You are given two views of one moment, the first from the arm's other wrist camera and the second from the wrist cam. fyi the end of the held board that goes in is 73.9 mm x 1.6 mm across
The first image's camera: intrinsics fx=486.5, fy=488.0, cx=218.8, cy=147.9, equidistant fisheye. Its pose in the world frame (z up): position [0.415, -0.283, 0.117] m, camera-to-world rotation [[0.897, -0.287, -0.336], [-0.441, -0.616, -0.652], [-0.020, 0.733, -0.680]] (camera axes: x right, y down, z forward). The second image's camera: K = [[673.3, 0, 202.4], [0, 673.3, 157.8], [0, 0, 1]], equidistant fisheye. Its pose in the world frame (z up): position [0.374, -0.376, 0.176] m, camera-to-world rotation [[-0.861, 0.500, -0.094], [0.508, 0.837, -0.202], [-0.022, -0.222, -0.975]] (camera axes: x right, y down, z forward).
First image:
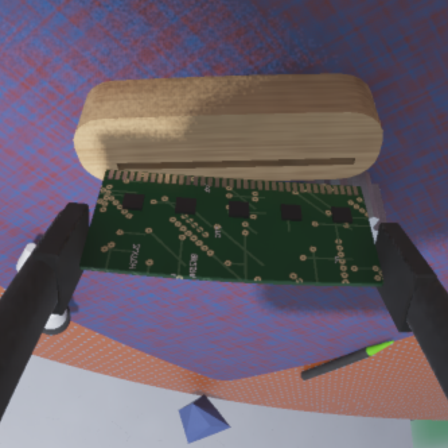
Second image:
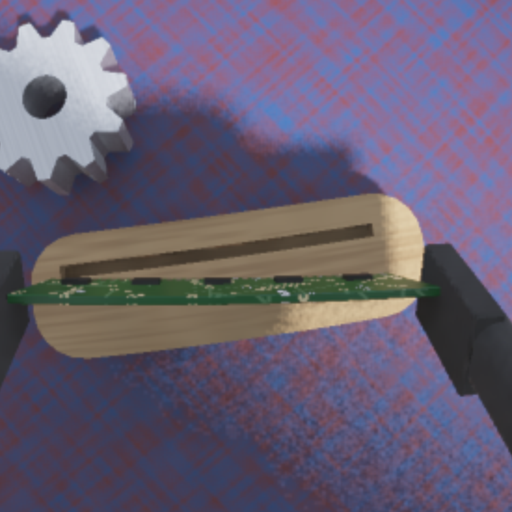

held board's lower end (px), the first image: [235, 180]
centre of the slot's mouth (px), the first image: [235, 164]
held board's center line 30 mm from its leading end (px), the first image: [234, 265]
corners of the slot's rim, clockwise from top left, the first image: [116, 163], [355, 157], [353, 164], [118, 169]
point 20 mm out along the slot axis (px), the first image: [235, 217]
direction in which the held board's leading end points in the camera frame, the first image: [0.03, -0.64, 0.77]
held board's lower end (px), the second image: [221, 281]
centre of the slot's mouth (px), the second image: [217, 252]
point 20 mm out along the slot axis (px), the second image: [216, 244]
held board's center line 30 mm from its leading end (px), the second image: [225, 297]
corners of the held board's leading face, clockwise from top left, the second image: [58, 278], [381, 273], [381, 280], [59, 285]
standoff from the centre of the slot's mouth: 0.0124 m
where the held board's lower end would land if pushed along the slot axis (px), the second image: [220, 283]
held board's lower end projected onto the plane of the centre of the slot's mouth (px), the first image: [234, 148]

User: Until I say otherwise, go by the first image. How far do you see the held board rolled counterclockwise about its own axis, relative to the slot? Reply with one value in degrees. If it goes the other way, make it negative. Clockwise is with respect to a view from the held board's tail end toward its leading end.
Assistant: -7

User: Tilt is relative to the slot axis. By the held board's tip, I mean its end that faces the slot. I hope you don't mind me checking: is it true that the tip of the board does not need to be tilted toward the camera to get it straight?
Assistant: No

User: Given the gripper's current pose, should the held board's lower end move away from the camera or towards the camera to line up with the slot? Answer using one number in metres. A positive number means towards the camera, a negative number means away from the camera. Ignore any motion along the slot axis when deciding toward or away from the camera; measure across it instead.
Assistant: -0.0073

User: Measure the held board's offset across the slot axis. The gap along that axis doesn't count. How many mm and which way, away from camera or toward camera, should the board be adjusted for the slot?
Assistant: 7.3 mm away from the camera.
